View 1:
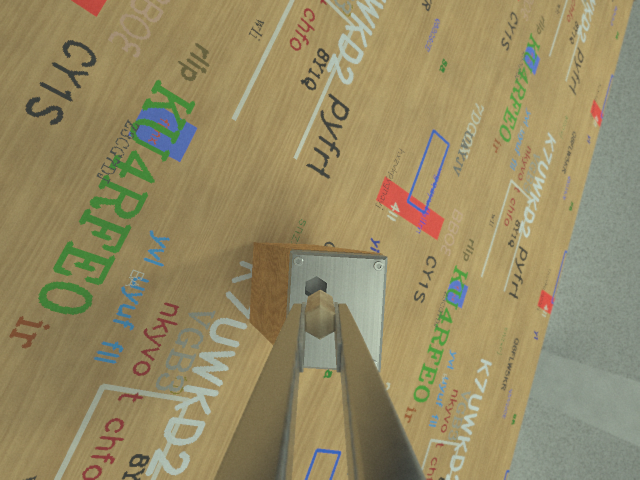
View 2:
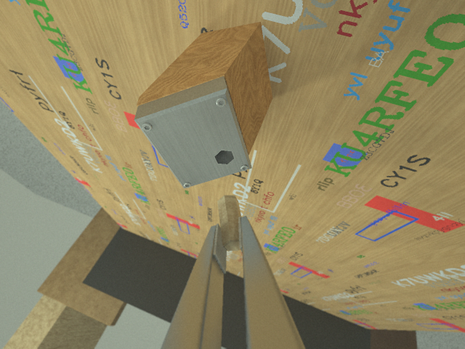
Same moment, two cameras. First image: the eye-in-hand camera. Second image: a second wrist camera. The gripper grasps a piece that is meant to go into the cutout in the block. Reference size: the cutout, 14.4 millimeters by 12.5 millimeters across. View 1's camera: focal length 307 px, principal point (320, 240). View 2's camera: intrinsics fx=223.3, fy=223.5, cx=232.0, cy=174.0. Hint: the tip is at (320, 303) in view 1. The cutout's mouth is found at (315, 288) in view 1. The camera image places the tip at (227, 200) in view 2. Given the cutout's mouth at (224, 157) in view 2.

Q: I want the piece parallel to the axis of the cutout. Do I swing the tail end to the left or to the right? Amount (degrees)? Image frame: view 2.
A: 0°

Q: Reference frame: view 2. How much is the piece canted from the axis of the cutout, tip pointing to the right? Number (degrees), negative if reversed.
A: 0

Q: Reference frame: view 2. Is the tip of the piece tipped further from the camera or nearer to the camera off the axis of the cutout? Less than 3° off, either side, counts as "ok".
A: ok

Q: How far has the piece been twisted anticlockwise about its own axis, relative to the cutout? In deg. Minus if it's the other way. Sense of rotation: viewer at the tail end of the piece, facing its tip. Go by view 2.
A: 3
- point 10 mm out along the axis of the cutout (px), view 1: (315, 291)
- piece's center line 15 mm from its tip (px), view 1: (320, 311)
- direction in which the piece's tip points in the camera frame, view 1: [0.01, -0.03, 1.00]
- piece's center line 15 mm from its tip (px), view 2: (231, 221)
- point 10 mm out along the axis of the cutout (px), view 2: (226, 167)
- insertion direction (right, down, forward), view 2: [-0.14, -0.72, 0.68]
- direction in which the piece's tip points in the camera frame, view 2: [-0.14, -0.71, 0.69]
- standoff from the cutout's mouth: 37.4 mm
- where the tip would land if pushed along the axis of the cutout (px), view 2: (221, 158)
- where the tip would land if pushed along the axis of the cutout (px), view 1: (320, 288)
